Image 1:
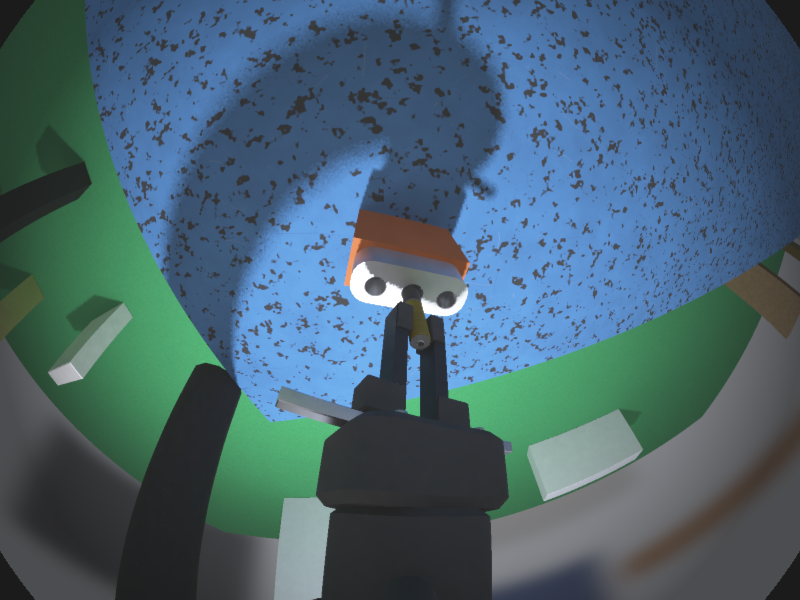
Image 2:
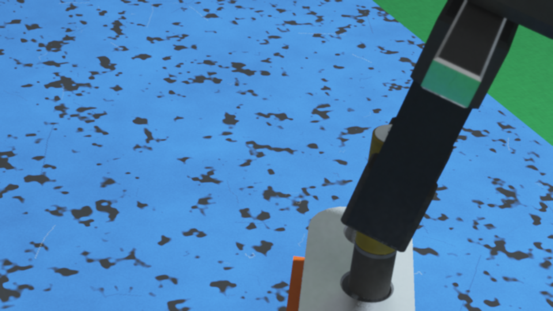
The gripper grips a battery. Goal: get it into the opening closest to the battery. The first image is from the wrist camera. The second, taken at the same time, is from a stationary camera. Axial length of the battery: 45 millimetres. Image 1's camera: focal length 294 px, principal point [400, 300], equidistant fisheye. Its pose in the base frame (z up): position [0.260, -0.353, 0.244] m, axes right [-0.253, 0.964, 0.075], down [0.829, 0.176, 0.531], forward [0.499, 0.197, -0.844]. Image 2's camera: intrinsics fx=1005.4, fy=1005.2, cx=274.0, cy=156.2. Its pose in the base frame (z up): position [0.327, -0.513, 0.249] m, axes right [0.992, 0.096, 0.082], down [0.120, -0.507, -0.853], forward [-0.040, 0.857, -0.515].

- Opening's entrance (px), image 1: [412, 293]
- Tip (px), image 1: [410, 294]
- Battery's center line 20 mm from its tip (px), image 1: [414, 313]
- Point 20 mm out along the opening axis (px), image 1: [416, 312]
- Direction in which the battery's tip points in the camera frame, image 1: [-0.08, -0.54, 0.84]
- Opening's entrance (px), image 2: [367, 285]
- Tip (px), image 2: [368, 287]
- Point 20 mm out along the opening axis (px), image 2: [377, 219]
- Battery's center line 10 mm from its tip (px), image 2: [374, 254]
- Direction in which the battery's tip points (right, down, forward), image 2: [-0.09, 0.86, 0.51]
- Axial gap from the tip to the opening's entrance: 0.2 mm
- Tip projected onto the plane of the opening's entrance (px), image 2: [368, 287]
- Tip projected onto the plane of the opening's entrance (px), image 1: [410, 294]

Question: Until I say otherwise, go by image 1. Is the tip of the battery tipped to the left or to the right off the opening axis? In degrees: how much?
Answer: 0°

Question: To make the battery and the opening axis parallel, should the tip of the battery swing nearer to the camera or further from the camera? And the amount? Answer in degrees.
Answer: Further, 1°

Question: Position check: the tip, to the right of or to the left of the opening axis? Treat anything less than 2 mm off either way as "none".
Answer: none

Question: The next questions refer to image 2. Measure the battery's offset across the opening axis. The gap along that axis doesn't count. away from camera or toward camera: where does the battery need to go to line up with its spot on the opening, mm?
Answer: away from camera, 0.9 mm

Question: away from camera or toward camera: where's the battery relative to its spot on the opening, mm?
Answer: toward camera, 0.9 mm
